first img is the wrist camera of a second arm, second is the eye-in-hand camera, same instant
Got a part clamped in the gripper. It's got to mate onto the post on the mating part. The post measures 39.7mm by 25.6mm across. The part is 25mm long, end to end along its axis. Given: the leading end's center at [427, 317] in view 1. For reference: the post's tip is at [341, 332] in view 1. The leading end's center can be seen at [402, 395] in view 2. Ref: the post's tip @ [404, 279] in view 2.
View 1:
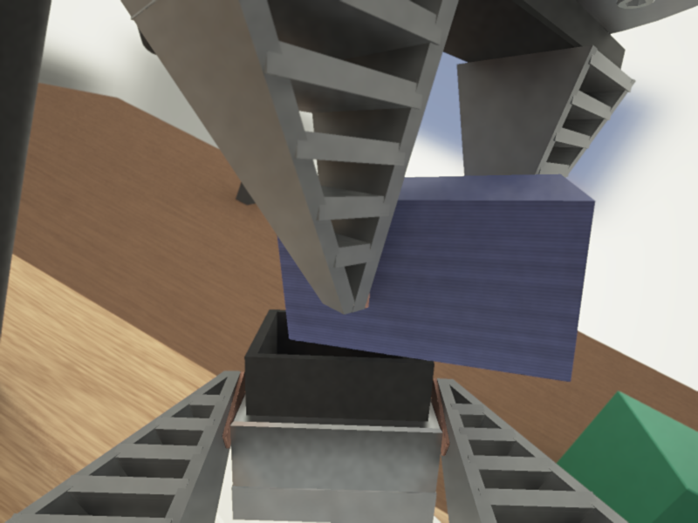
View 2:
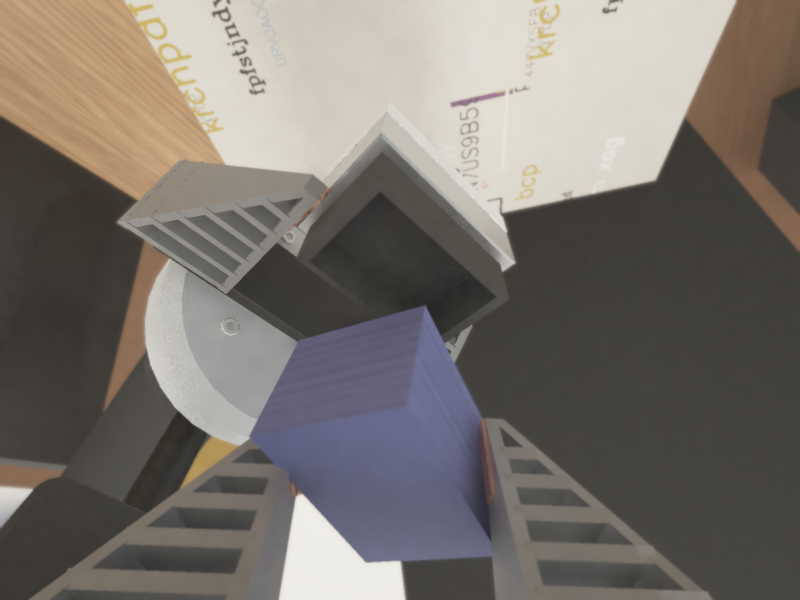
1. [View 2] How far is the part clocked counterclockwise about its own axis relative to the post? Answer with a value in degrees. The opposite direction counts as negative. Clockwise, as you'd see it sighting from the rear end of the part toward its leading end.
-21
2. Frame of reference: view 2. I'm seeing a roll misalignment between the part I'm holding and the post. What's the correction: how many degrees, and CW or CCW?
21° CCW
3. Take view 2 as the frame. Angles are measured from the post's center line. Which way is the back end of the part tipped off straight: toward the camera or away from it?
The back end is tipped toward the camera.
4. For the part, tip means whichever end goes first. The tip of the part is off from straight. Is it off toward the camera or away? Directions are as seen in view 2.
away
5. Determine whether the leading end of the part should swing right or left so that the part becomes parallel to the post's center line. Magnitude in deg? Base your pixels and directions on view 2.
6 degrees left
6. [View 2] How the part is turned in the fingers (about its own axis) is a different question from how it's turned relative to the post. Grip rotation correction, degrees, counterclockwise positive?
-27°
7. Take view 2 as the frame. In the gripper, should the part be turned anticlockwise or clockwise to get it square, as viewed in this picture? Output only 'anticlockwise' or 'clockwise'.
clockwise
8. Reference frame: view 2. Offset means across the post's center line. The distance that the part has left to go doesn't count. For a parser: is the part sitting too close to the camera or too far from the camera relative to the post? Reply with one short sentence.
It is too far from the camera.
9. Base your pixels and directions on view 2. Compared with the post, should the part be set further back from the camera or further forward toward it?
Further forward
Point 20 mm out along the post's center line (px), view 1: [344, 252]
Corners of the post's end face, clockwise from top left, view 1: [269, 309], [414, 314], [434, 363], [244, 356]
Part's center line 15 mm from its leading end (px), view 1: [428, 241]
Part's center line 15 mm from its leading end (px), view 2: [391, 452]
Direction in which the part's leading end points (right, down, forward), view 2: [0.15, -0.57, 0.81]
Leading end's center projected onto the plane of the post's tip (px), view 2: [404, 356]
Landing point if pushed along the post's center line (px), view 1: [422, 373]
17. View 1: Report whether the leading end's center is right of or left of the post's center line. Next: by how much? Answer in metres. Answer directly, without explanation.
0.018 m right
